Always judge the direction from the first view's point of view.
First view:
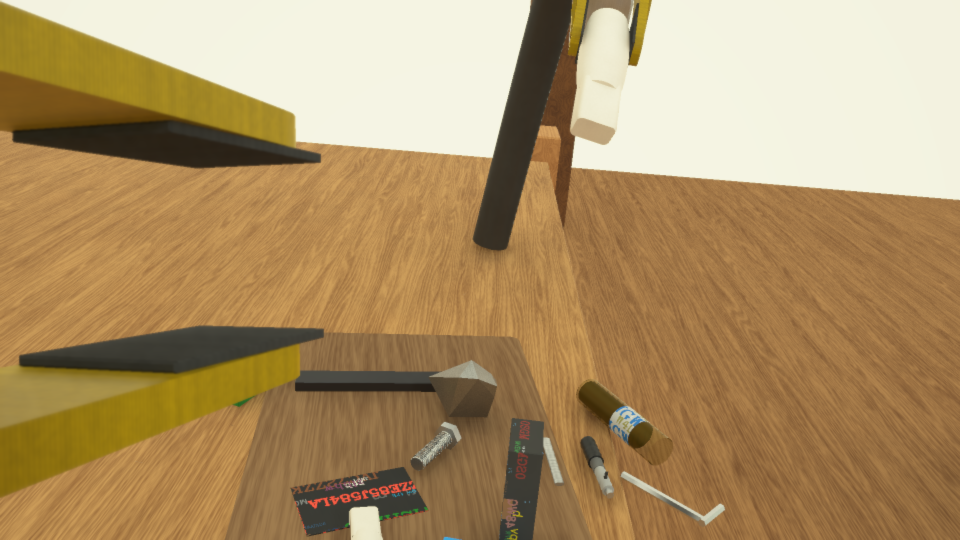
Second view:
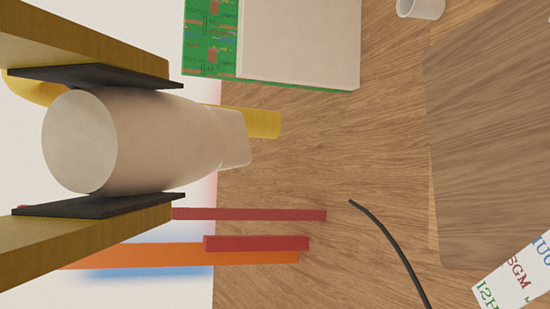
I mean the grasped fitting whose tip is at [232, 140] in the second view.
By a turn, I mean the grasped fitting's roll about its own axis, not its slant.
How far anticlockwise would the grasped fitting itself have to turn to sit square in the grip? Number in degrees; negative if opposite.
12

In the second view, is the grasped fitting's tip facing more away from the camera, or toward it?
away
